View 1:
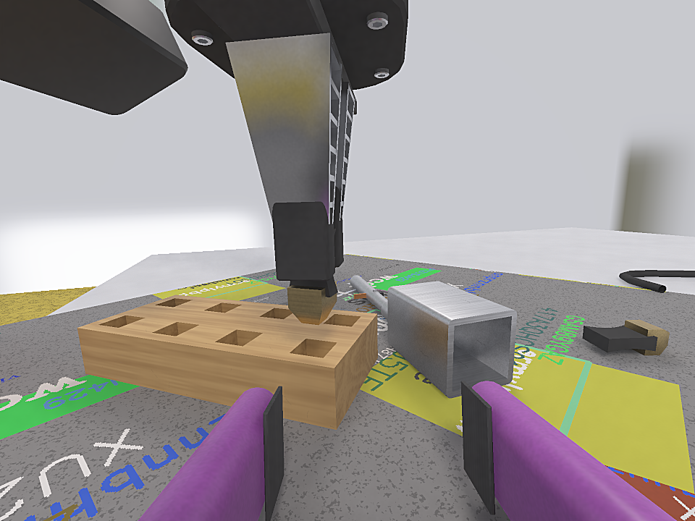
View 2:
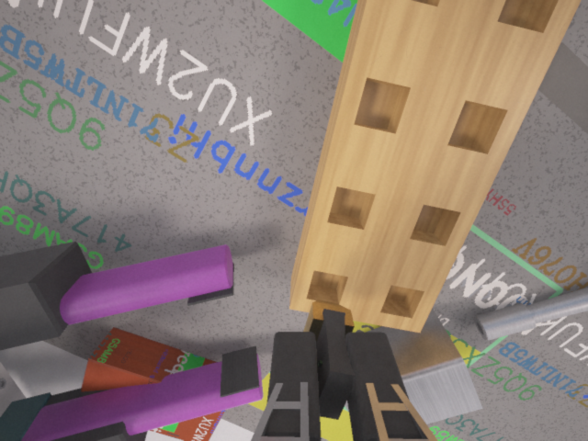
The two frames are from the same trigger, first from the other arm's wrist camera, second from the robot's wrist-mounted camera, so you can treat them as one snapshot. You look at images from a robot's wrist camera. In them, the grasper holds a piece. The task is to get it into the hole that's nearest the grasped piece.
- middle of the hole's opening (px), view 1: (314, 347)
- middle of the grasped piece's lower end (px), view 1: (314, 320)
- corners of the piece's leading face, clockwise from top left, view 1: (301, 323), (310, 316), (326, 318), (318, 325)
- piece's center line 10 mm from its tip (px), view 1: (312, 292)
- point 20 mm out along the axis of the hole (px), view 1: (311, 292)
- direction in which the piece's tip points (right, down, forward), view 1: [0.03, 0.98, 0.18]
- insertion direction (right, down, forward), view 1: [0.03, 0.98, 0.18]
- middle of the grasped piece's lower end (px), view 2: (325, 309)
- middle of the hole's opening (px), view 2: (326, 288)
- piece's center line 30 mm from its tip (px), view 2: (334, 392)
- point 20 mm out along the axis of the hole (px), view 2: (332, 328)
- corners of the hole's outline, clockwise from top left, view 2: (313, 270), (348, 276), (339, 304), (306, 298)
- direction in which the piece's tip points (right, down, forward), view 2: [0.02, -0.39, 0.92]
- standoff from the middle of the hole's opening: 10.4 mm
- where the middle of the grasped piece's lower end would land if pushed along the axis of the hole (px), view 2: (323, 290)
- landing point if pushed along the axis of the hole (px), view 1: (315, 349)

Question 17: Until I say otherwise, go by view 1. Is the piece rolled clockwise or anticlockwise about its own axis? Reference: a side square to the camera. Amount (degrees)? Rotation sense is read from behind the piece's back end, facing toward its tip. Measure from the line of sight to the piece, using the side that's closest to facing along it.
clockwise, 28°

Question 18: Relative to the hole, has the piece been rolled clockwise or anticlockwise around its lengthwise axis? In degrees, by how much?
clockwise, 1°

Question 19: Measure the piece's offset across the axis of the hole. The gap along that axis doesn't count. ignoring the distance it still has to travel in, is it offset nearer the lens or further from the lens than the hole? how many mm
nearer the lens, 1.5 mm

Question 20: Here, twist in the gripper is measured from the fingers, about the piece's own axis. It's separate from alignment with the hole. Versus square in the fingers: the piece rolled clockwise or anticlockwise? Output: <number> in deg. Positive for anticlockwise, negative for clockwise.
-14

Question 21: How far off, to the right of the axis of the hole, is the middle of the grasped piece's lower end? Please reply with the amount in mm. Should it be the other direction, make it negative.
+0.5
